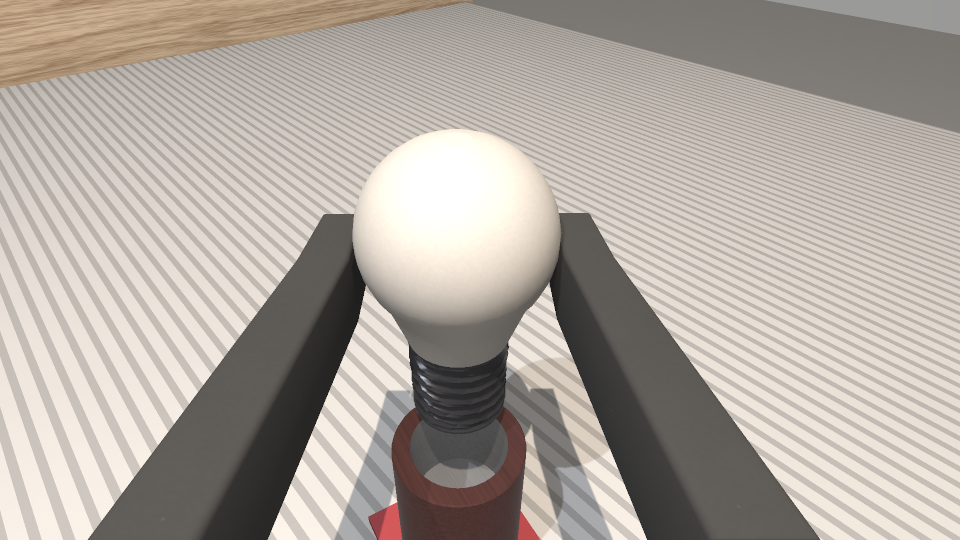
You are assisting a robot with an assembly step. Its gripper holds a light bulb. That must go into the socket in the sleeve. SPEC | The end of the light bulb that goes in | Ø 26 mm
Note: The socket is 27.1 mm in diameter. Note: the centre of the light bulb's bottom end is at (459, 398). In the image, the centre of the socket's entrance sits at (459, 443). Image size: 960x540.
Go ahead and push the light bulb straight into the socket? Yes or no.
No. Shift the light bulb 8.1 mm nearer to the camera. Then push it straight in.

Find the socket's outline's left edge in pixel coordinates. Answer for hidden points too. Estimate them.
(410, 445)

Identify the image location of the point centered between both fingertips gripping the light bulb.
(458, 246)

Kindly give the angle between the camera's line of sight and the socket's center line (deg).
36 deg

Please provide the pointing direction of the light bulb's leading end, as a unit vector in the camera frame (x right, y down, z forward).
[-0.02, 0.81, 0.59]

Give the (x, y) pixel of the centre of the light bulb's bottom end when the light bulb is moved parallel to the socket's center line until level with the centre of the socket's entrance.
(459, 420)
